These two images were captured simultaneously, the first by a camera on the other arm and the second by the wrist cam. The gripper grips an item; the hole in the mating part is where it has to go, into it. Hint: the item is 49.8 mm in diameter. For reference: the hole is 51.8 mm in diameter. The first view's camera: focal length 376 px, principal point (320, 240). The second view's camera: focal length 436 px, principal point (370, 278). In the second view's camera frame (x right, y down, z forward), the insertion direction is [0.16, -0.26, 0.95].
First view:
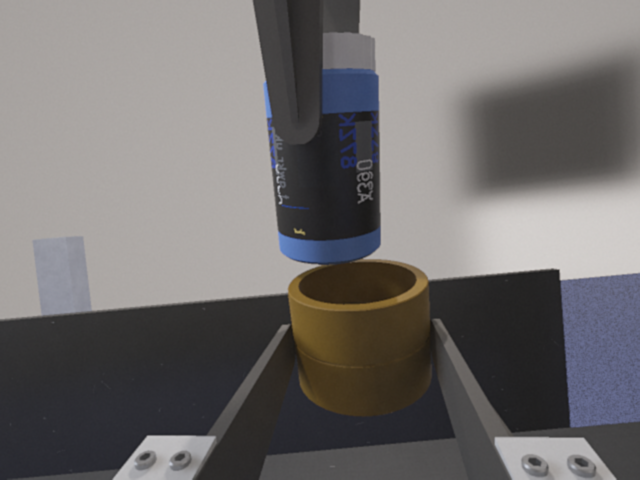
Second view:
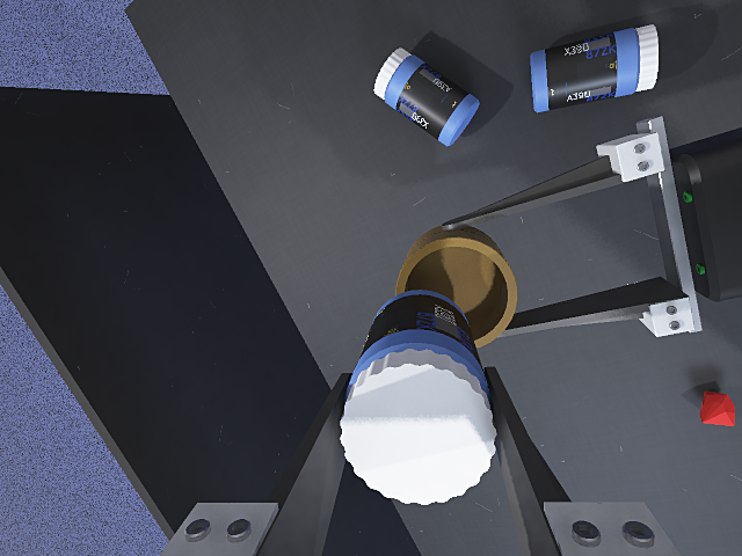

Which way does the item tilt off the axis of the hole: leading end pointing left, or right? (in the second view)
Left
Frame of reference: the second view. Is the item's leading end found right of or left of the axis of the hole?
Left
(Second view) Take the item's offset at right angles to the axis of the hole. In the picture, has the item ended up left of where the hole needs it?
Yes
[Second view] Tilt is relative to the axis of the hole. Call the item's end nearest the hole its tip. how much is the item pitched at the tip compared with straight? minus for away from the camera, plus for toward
-3.6°
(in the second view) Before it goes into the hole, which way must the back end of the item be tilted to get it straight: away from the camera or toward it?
The back end must be tilted 3.6° away from the camera.
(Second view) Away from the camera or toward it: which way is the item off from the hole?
away
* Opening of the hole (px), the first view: (356, 279)
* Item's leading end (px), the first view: (330, 247)
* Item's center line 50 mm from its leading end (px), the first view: (324, 143)
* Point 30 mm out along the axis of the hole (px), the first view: (351, 213)
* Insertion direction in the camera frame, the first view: [0.10, 0.96, 0.25]
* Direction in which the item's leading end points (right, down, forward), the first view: [0.06, 0.95, 0.31]
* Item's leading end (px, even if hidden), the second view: (420, 336)
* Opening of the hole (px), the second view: (455, 296)
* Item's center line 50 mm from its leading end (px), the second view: (418, 379)
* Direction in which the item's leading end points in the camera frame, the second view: [0.12, -0.20, 0.97]
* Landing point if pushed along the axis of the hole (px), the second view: (421, 329)
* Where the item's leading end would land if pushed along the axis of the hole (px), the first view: (332, 265)
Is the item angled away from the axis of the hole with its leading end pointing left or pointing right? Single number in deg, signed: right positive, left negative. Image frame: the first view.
-2.3
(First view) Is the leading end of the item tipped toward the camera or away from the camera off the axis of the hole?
Away
